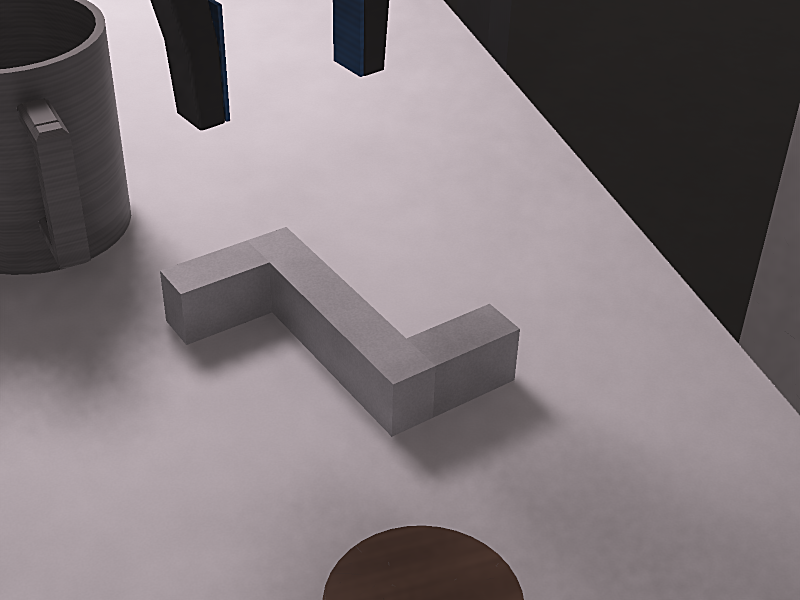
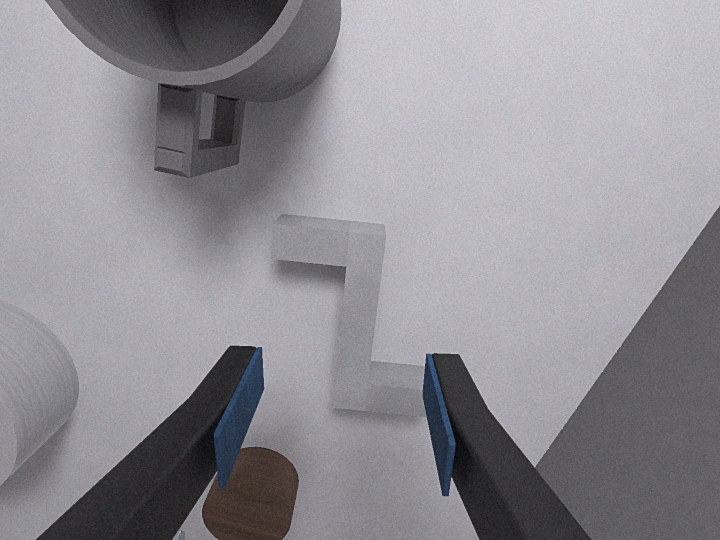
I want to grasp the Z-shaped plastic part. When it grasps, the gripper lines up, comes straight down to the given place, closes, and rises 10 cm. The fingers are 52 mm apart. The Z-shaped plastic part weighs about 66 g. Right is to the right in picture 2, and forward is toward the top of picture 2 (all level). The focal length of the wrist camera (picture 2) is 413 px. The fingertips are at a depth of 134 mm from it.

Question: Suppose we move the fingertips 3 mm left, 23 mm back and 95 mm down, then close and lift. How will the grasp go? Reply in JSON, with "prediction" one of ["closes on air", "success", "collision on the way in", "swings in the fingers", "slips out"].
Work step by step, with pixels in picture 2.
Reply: Open fingertips: (303, 310) and (396, 313)
Their height above the table: 5 mm
Way in: clear.
The fingers overlap it by 19 mm from their tips.
Width at the pads: 18 mm
Once gripped, the pads press on it head-on.
Weight: about 66 g
Center of mass: (358, 318), 0 mm horizontally from the middle of where it's gripped
The pads can hold that.
Answer: {"prediction": "success"}

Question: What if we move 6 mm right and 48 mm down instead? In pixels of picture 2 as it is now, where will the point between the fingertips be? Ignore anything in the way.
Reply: (364, 309)

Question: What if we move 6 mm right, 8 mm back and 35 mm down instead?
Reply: (363, 340)

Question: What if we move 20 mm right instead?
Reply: (404, 371)

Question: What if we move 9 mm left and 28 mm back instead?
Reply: (317, 439)
